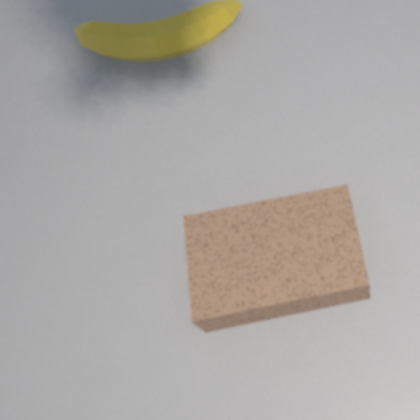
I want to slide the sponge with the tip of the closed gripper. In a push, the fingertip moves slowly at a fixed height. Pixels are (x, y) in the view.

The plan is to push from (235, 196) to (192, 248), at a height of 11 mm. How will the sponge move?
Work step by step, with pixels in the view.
In the view, it goes mostly down.
The center of mass is at (277, 257).
The push's line passes left of the center of mass.
Pushing down, left of the center of mass, turns it counterclockwise.
Answer: It slides, and turns counterclockwise by about 25° (seen from above).
